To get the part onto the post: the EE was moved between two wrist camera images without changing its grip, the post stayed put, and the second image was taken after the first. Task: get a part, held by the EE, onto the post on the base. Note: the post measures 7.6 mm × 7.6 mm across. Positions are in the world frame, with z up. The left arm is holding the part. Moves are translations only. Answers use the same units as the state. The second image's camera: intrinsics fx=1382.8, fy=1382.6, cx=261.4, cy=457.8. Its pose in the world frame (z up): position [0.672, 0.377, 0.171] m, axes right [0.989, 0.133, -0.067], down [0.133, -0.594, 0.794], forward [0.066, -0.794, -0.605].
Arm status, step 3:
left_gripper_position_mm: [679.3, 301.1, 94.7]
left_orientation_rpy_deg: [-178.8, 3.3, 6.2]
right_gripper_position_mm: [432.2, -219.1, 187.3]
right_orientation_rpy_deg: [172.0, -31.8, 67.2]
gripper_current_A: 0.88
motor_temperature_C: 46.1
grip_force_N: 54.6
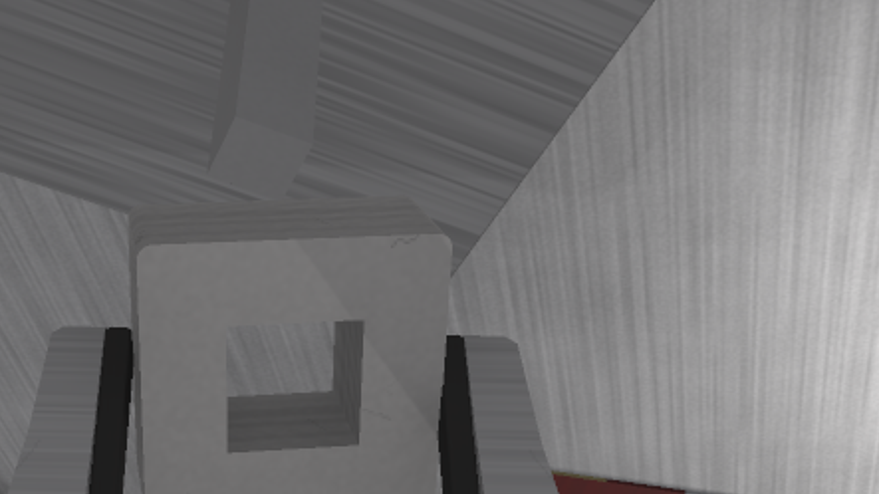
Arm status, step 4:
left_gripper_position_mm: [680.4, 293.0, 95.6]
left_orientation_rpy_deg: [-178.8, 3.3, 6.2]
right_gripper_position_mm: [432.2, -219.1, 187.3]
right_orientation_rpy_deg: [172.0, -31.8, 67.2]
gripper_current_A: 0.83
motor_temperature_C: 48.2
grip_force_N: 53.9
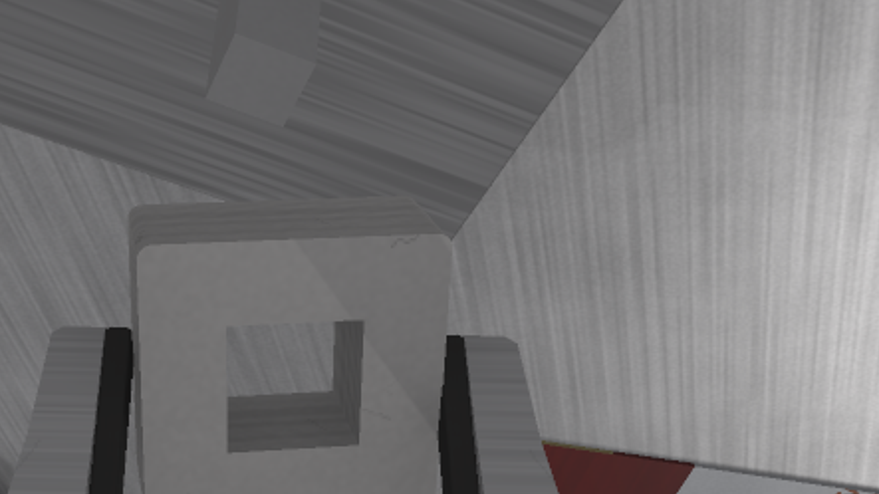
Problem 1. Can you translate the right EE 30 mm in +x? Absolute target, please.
[462.2, -219.1, 187.3]
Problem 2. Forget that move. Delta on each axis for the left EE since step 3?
[1.1, -8.1, 0.9]
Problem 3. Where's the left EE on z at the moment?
95.6 mm
